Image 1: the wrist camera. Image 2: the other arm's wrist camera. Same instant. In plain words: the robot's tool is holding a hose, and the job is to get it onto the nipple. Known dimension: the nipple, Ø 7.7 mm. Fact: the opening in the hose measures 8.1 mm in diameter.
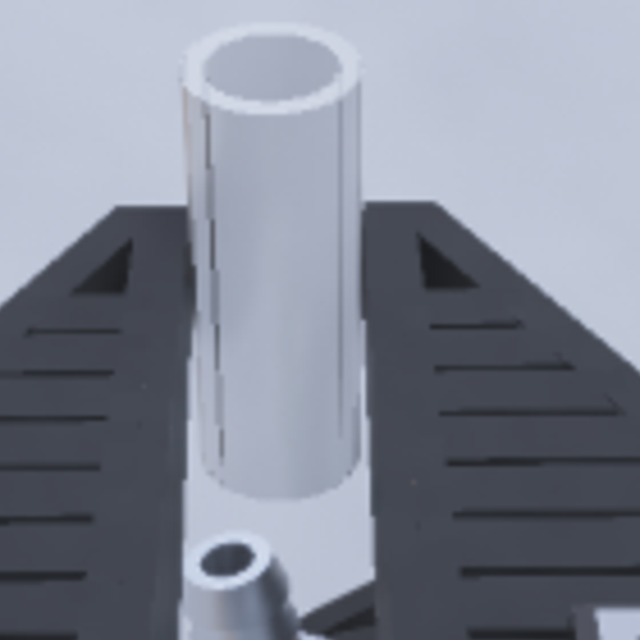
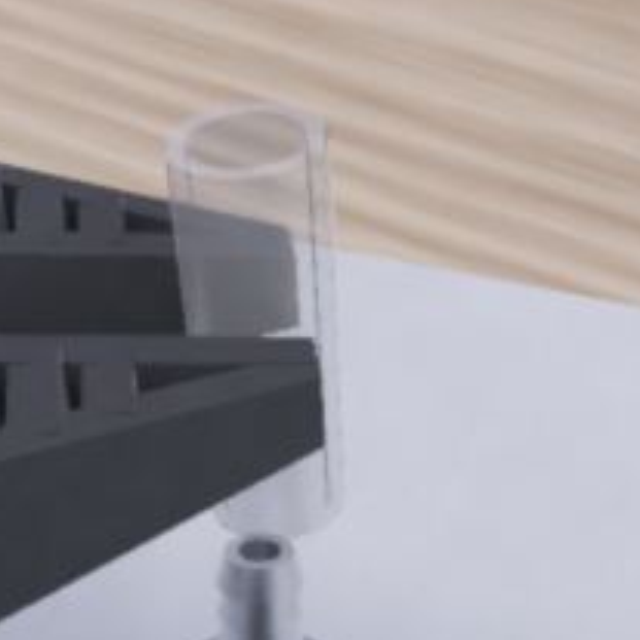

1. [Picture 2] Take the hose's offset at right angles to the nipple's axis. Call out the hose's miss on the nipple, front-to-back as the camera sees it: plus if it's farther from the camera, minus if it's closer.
-4.9 mm
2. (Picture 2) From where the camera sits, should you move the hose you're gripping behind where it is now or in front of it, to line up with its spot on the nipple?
Behind
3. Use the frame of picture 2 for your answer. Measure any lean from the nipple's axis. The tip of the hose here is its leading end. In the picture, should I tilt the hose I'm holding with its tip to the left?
Yes
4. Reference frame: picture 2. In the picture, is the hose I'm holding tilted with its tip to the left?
No
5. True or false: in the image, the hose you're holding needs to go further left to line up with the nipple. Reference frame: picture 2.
True
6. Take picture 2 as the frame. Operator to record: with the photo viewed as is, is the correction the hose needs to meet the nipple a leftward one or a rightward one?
Leftward
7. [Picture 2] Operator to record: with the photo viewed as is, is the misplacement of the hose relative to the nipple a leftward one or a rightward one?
Rightward
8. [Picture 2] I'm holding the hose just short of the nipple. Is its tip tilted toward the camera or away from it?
Away from the camera.
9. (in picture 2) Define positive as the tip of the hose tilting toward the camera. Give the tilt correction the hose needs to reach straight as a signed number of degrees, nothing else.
10
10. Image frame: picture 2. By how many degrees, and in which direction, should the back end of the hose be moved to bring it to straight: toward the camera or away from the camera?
10°, away from the camera
